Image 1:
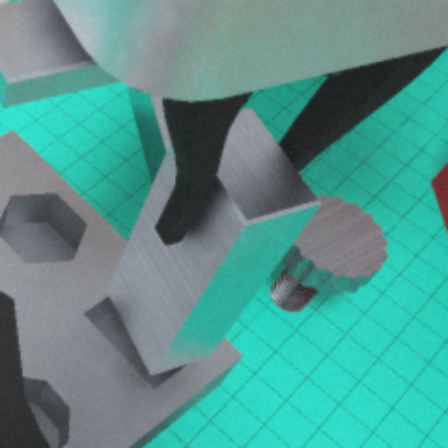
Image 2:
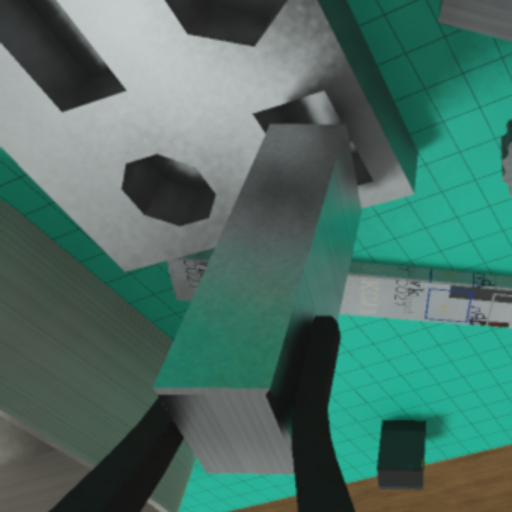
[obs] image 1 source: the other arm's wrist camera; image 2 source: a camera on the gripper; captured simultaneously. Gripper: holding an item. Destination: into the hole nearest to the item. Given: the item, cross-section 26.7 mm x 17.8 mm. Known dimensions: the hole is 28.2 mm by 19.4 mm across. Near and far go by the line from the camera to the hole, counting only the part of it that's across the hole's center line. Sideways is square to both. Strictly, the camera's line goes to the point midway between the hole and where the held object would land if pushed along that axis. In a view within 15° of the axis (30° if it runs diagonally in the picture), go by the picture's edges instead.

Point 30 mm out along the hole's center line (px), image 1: (173, 276)
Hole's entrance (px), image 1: (142, 332)
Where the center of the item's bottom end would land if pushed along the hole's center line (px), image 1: (150, 335)
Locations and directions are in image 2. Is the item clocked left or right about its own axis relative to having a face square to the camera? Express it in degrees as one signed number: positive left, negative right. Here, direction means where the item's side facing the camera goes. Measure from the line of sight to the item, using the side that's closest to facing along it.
+24
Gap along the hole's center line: 6.5 mm
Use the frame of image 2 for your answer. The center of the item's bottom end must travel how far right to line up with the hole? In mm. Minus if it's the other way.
-2.1
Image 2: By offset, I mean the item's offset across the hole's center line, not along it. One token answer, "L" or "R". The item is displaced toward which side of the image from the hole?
R
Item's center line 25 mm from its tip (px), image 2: (297, 237)
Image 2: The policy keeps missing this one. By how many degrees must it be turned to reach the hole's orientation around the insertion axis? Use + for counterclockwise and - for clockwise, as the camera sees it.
17°
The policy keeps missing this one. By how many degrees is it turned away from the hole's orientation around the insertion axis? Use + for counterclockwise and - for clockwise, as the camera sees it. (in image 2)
-17°
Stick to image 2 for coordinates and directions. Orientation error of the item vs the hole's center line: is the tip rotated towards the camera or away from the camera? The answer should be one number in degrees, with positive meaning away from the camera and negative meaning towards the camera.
-1
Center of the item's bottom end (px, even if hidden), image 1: (156, 324)
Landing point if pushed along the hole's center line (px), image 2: (323, 153)
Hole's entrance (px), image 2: (315, 148)
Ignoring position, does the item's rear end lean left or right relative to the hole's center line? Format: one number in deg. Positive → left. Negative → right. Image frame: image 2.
+1
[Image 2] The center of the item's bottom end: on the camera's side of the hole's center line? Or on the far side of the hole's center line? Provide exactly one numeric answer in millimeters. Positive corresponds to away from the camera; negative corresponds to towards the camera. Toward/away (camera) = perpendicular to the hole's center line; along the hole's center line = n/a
+0.6
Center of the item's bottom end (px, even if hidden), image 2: (319, 168)
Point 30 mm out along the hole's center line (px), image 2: (291, 227)
